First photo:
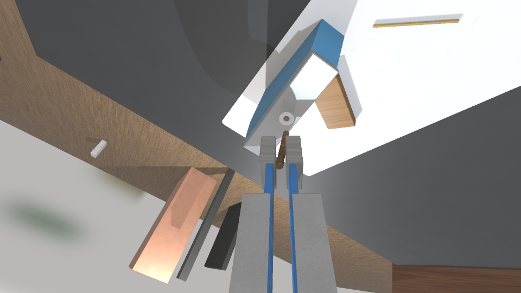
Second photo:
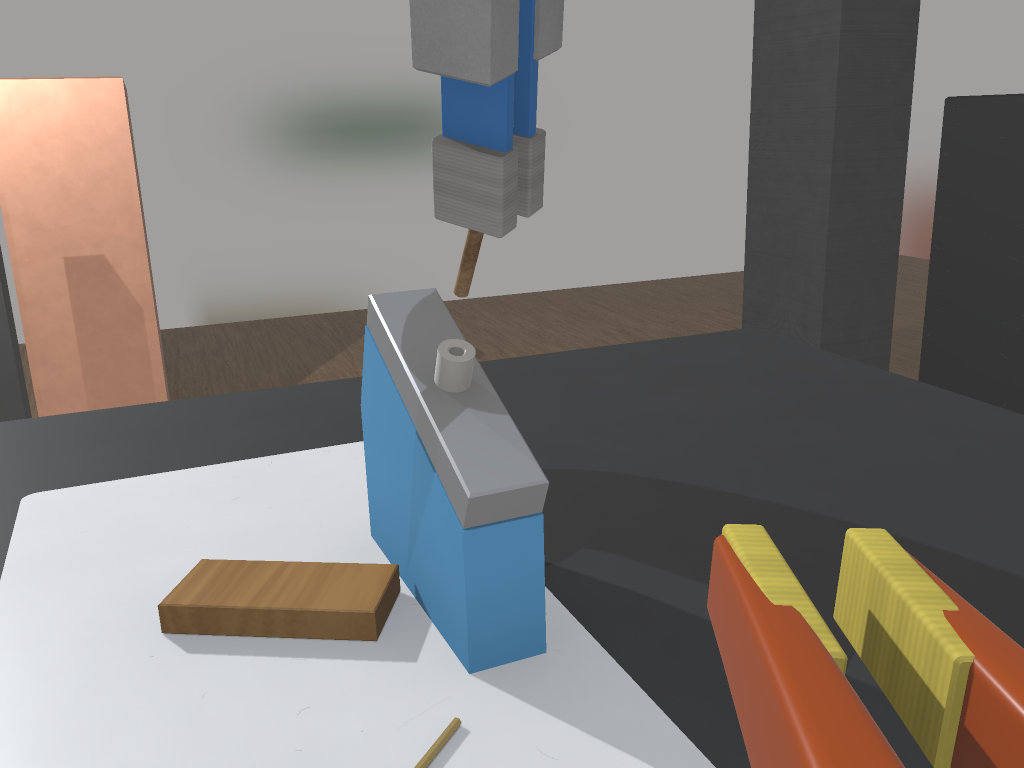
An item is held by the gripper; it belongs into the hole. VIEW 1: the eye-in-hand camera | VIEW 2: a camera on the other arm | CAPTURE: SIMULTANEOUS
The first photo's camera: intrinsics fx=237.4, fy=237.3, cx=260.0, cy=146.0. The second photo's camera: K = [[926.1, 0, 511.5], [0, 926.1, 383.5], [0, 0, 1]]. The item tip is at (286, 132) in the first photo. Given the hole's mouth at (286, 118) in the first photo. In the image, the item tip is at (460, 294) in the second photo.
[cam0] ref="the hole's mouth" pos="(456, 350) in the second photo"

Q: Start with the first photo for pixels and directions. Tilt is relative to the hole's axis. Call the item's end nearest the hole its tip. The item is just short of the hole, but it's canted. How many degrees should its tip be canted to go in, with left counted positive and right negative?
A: +4.7°
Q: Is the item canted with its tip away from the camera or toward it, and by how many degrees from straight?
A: Tip away from the camera, 3.6°
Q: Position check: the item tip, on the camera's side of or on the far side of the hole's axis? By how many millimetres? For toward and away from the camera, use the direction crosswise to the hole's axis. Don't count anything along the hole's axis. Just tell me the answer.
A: Far side, 2 mm
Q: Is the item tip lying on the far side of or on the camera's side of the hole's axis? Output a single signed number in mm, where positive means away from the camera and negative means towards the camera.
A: 2
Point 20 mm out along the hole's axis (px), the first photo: (286, 129)
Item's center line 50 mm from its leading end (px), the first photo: (279, 166)
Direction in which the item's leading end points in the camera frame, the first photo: [0.18, -0.48, 0.86]
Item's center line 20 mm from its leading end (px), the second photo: (473, 244)
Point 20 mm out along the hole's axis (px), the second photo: (463, 304)
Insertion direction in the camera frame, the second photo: [-0.15, 0.77, 0.62]
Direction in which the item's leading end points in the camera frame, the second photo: [-0.24, 0.78, 0.58]
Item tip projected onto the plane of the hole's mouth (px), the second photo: (453, 348)
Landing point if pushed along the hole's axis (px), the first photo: (286, 120)
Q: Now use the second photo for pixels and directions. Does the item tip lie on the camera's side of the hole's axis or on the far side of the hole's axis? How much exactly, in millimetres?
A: Far side, 1 mm
